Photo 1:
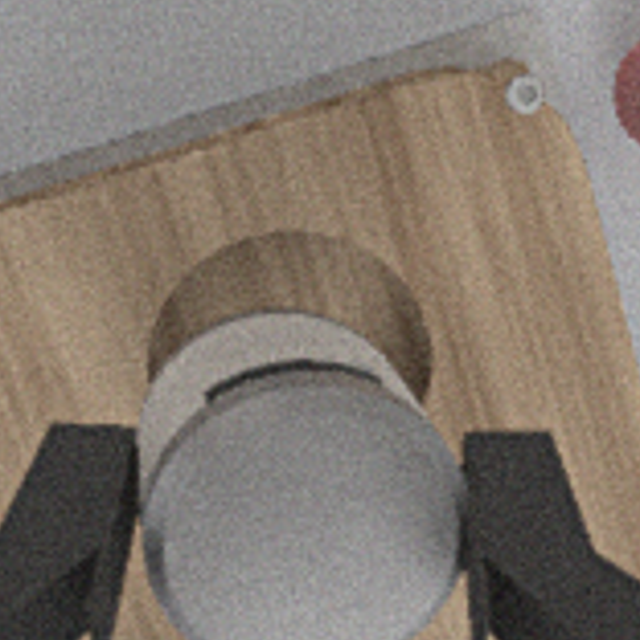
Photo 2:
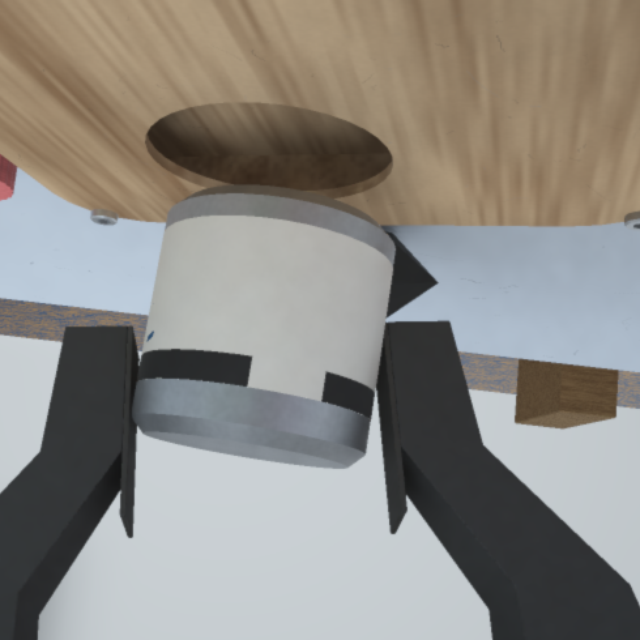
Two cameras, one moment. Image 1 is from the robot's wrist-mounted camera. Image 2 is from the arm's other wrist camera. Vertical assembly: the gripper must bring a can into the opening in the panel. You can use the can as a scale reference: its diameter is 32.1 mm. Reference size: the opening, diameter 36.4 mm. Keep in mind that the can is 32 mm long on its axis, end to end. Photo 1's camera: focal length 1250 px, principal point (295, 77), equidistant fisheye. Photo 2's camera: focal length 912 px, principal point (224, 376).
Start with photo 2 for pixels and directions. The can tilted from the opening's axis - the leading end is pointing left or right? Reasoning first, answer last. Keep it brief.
Leading end at (282, 223)
30 mm back along its center line: (247, 433)
If it were straight, that would be at (259, 435)
The difference has a component of 12.0 px left
At about 7.37 px/mm, that's 12.0 / 7.37 = 1.6 mm
Its back end leans asin(1.6 / 30) = 3° that way, so its leading end points right
=> right
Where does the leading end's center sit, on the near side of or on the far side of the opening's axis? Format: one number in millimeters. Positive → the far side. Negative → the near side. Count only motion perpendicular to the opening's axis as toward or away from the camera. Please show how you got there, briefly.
Photo 2: leading end at (282, 223), opening at (268, 158)
Photo 1: leading end at (272, 431), opening at (290, 369)
Let g be the gap along the axis, d the offset away from photo 2's camera, and s the offset to the right in photo 2
s ≈ 3.1 mm
In photo 2 it looks 8.6 mm out along the axis: 0.93 g + 0.37 d = 8.6
In photo 1 it looks 6.8 mm out along the axis: 0.31 g - 0.92 d - 0.22 s = 6.8
Solving: g = 11.0 mm, d = -4.4 mm
=> -4.4
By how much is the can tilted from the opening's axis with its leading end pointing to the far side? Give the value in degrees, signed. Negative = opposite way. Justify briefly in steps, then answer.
Leading end at (282, 223)
30 mm back along its center line: (247, 433)
If it were straight, that would be at (259, 435)
The difference has a component of 0.1 px to the near side
At about 0.62 px/mm, that's 0.1 / 0.62 = 0.2 mm
Its back end leans asin(0.2 / 30) = 0° that way
=> 0
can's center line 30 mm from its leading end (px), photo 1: (309, 538)
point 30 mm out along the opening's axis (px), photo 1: (313, 456)
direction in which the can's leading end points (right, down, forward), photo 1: [-0.14, -0.08, 0.99]
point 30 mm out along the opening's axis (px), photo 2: (245, 358)
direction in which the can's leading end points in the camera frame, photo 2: [0.17, -0.98, 0.14]
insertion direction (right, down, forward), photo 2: [0.11, -0.98, 0.14]
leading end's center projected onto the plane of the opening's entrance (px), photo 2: (290, 148)
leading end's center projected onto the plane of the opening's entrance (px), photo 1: (267, 401)
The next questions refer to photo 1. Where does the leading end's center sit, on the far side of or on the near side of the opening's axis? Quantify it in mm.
far side, 3.6 mm
